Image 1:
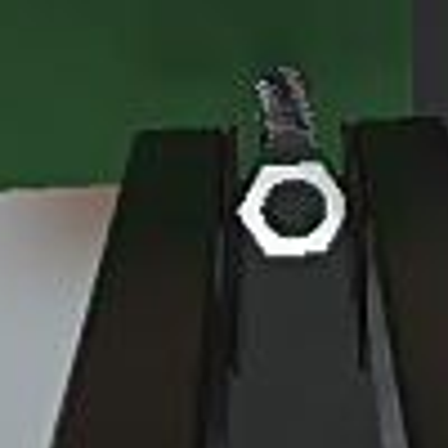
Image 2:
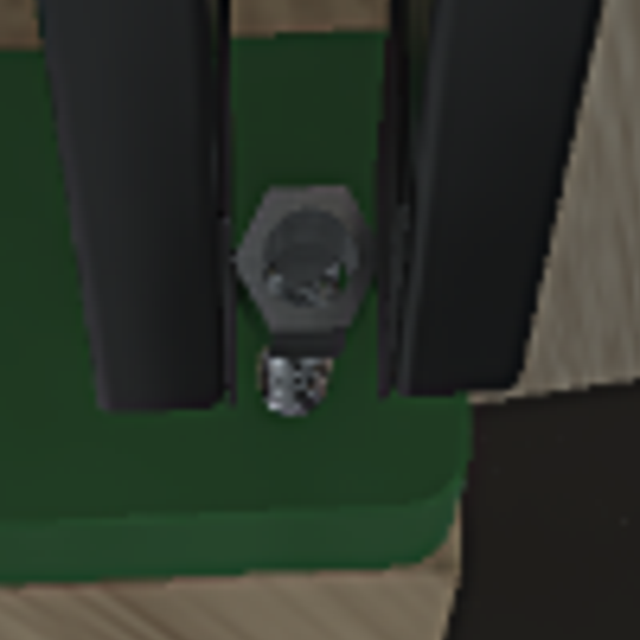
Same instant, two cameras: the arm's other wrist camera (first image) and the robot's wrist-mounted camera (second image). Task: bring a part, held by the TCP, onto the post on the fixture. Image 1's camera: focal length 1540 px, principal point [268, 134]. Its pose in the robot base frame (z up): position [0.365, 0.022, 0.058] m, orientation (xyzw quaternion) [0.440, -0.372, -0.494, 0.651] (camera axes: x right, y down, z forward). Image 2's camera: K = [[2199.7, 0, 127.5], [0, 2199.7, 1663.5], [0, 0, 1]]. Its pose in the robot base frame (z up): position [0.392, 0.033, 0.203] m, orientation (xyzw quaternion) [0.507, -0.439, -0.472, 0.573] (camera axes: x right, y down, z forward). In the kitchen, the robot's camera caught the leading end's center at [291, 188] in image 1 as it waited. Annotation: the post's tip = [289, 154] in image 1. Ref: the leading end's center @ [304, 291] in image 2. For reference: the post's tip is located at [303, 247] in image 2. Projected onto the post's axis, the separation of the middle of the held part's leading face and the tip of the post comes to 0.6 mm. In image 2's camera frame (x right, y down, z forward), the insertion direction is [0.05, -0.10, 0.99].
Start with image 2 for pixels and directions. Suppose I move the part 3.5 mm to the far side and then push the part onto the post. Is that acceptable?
Not yet. Swing the part's tail end 2.1° to the far side, pivoting on its leading end. Then make that move, and guide it straight on.
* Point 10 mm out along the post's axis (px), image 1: [292, 191]
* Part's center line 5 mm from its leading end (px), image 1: [294, 208]
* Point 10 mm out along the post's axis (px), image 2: [307, 171]
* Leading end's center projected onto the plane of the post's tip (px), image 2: [304, 296]
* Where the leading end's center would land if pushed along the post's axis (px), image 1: [291, 186]
